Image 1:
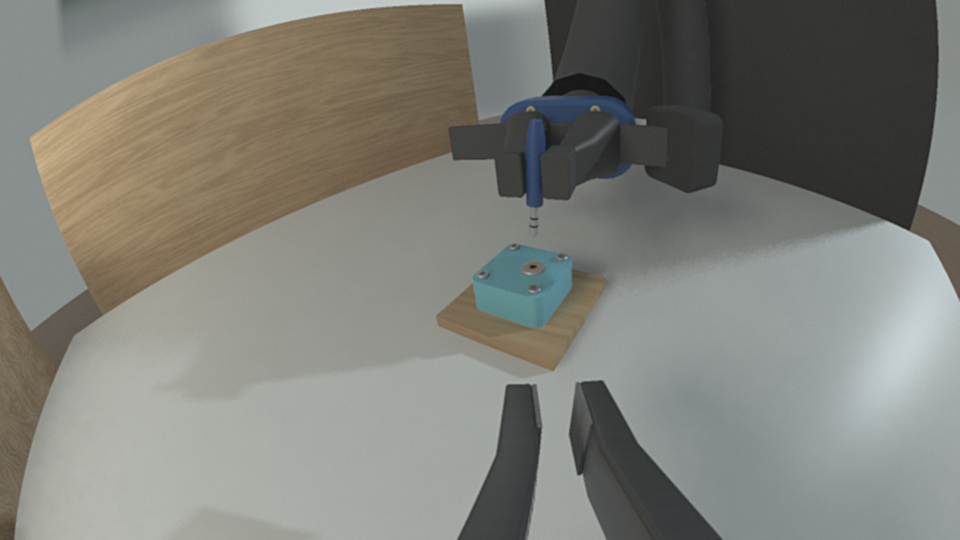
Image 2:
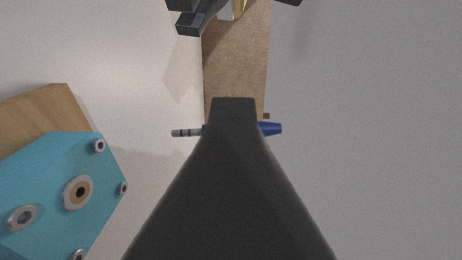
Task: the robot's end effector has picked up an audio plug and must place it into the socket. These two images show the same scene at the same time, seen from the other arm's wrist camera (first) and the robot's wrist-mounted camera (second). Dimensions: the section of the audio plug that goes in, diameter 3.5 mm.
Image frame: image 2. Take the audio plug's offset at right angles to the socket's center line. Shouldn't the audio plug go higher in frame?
No
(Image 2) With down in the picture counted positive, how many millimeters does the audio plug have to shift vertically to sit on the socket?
24.6 mm
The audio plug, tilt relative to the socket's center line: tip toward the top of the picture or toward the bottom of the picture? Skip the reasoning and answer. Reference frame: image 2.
down
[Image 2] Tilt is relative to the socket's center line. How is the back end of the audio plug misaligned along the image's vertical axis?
Tilted up
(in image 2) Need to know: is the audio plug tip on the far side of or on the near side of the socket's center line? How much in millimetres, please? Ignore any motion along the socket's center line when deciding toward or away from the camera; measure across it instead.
5.8 mm to the far side
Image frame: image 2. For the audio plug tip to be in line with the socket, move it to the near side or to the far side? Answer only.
near side
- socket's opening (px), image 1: [533, 266]
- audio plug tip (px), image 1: [533, 235]
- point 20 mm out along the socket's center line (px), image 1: [531, 232]
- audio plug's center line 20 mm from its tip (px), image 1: [534, 190]
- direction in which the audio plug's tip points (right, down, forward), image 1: [0.05, 0.82, 0.57]
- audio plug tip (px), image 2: [172, 133]
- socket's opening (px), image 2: [80, 192]
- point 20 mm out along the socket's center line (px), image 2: [131, 193]
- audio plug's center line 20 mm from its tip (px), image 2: [216, 131]
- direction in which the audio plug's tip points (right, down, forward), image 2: [-1.00, 0.05, 0.07]
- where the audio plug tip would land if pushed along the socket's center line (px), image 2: [102, 132]
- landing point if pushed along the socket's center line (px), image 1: [536, 296]
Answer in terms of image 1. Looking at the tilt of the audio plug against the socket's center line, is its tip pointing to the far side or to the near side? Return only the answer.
far side
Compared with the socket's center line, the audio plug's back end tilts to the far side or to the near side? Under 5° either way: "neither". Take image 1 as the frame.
neither
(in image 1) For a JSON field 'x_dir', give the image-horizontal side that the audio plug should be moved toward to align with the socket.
left
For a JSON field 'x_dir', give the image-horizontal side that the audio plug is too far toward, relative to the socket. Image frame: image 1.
right
